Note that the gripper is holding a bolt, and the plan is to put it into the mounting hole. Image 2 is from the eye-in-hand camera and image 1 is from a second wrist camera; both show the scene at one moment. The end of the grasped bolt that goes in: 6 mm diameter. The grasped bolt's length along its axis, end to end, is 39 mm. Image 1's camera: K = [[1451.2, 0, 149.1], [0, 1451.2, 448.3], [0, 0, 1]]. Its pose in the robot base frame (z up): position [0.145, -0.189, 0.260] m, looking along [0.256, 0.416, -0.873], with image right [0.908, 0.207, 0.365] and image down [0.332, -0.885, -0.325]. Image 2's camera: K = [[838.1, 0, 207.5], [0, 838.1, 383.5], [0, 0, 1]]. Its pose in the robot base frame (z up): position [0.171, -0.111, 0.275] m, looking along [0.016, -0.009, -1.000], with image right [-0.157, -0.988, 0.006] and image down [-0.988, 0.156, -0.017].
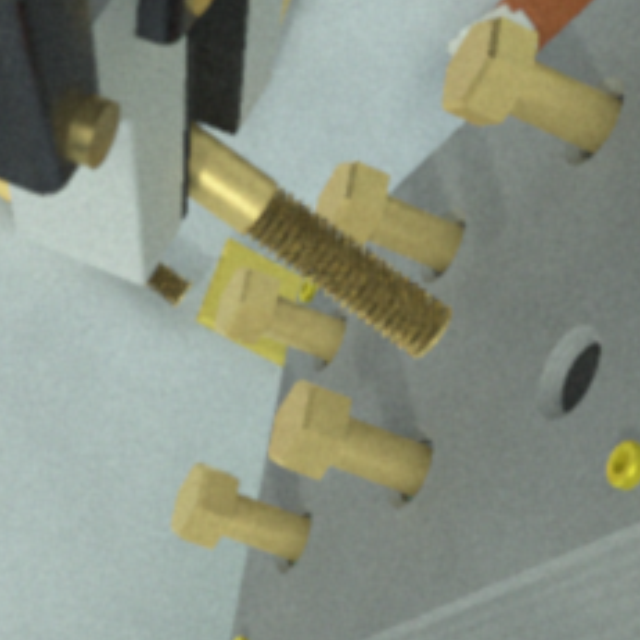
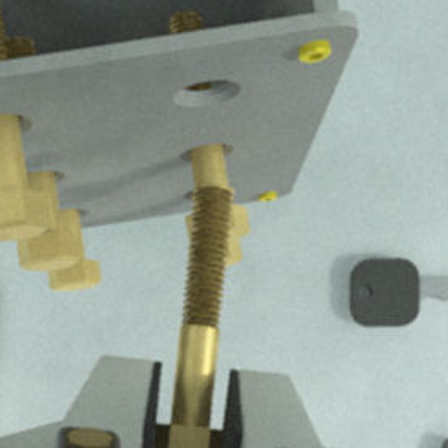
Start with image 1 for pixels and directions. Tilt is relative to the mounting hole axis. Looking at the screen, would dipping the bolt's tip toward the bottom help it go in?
No
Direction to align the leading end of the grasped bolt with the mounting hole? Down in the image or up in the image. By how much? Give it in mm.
up, 1.5 mm
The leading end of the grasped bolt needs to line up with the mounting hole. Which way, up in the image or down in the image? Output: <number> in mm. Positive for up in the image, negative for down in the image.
1.5
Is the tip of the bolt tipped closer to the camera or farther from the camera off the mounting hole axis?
closer
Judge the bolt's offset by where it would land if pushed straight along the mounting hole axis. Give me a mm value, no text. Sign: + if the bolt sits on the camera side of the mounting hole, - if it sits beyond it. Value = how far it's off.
-3.7
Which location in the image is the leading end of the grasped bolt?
[433, 333]
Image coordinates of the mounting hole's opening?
[568, 372]
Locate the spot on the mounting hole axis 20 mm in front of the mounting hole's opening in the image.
[382, 295]
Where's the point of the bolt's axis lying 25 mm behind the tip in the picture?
[217, 178]
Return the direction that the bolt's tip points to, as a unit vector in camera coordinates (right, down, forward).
[0.82, 0.55, 0.16]
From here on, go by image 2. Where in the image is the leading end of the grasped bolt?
[214, 188]
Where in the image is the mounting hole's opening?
[207, 94]
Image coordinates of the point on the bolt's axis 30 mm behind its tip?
[193, 395]
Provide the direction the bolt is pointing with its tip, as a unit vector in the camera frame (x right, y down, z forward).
[0.10, -0.99, 0.04]
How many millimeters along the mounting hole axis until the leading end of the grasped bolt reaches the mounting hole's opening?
12.3 mm
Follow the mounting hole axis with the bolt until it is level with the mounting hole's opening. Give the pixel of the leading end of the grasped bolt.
[201, 104]
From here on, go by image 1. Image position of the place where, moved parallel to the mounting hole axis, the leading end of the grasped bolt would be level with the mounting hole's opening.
[544, 379]
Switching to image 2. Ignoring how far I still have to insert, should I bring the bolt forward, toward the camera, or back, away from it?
I should bring it forward.
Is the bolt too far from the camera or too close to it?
Too far from the camera, by 3.8 mm.
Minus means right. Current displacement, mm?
1.1 mm
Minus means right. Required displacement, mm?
-1.1 mm
